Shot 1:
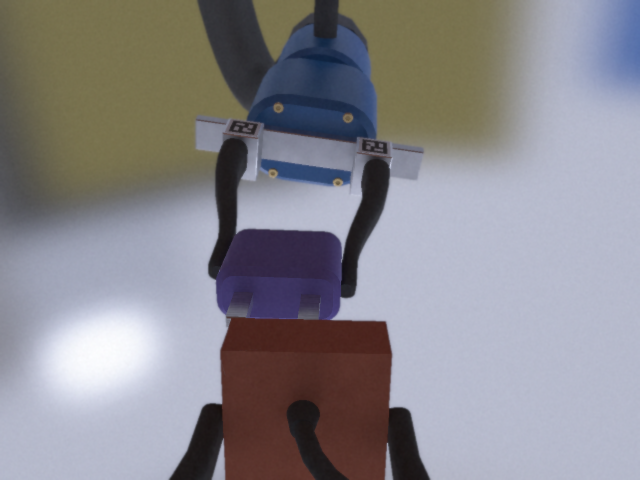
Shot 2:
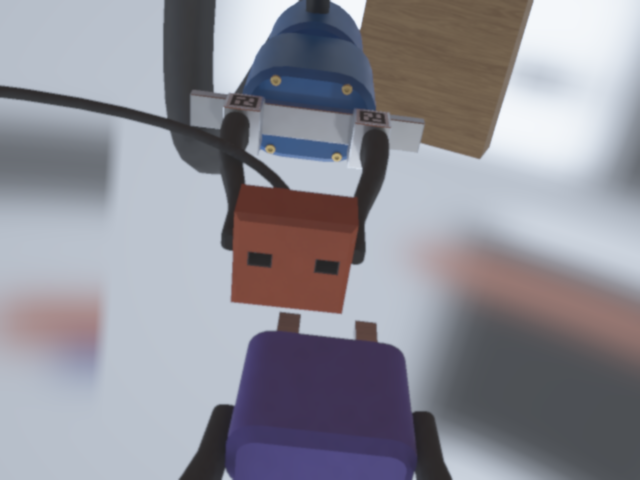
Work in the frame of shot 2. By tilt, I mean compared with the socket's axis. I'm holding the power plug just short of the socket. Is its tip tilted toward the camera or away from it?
Away from the camera.
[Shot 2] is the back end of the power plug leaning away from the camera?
no
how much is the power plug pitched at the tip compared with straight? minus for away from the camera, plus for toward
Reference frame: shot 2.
-5°
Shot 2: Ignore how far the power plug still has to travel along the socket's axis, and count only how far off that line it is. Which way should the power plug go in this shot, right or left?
It should go left.
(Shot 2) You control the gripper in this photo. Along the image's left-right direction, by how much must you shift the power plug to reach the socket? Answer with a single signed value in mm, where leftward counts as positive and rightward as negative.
+11.7 mm
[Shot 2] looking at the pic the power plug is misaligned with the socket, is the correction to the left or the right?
to the left
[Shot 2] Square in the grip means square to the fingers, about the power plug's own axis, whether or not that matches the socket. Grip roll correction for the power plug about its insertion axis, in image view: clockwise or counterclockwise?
counterclockwise
